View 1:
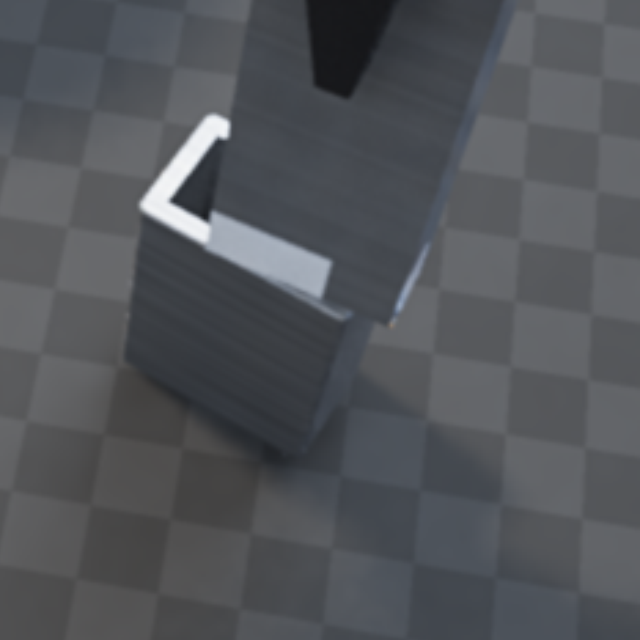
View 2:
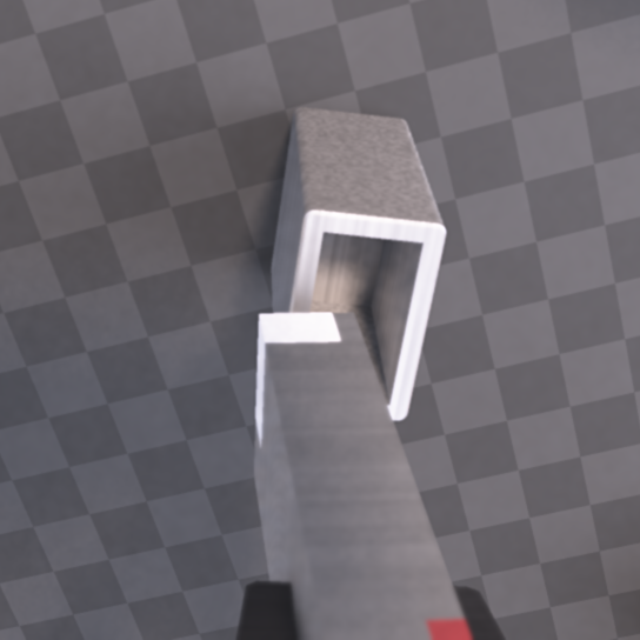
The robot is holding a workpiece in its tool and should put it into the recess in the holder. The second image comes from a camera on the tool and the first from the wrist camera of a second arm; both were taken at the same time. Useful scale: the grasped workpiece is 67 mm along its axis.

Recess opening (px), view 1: (275, 213)
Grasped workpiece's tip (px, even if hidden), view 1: (315, 255)
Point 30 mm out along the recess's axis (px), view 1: (308, 79)
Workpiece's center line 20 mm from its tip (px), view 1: (341, 157)
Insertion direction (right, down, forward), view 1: [-0.01, 0.47, 0.88]
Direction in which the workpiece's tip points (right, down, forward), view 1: [-0.03, 0.55, 0.83]
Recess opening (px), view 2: (357, 321)
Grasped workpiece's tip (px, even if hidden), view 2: (302, 393)
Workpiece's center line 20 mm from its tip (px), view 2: (322, 478)
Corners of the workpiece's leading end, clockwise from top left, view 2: (262, 315), (349, 313), (339, 466), (256, 468)
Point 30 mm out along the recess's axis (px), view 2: (378, 446)
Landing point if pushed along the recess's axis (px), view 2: (300, 369)
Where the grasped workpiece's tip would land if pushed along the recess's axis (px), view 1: (308, 280)
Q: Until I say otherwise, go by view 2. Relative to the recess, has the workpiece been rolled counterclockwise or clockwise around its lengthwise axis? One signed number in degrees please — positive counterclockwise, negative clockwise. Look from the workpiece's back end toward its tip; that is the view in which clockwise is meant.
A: +5.3
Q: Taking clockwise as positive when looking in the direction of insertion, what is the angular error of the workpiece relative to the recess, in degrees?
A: -5.3°
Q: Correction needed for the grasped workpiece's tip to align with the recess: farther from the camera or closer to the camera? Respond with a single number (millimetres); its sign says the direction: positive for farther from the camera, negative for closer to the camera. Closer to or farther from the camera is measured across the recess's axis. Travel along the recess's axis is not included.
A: -7.2
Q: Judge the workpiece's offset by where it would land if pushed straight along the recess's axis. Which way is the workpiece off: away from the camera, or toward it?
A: away
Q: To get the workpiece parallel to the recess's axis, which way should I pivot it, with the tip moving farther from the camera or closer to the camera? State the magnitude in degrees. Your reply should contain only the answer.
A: 0.8 deg closer
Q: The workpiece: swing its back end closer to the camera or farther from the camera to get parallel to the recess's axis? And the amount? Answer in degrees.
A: 0.8 deg farther
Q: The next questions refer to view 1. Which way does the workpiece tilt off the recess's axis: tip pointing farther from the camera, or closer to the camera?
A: Closer
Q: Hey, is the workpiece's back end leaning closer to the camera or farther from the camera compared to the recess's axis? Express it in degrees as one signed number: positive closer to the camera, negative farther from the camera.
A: -5.3
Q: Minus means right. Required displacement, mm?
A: 6.7 mm
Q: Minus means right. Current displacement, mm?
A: -6.7 mm
